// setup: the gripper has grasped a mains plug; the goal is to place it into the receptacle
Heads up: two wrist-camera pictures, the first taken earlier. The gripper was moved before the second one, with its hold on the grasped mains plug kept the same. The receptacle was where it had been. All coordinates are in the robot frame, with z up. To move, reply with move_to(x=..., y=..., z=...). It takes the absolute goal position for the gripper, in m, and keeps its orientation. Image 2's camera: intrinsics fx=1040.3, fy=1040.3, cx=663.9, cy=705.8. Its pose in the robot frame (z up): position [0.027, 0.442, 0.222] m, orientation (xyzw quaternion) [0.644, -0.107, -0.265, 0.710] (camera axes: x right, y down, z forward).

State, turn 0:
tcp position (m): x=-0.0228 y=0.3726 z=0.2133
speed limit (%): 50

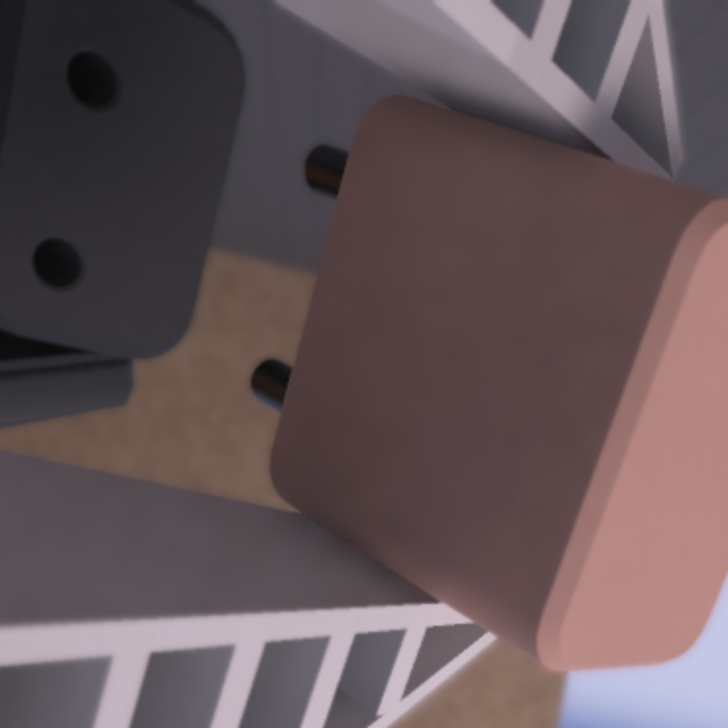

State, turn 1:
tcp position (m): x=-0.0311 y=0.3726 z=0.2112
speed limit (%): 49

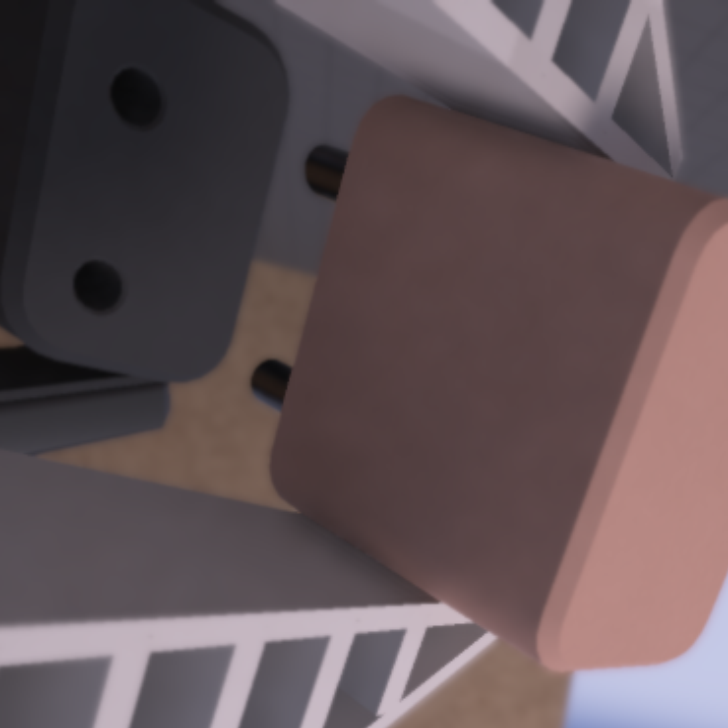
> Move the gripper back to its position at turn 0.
move_to(x=-0.0228, y=0.3726, z=0.2133)
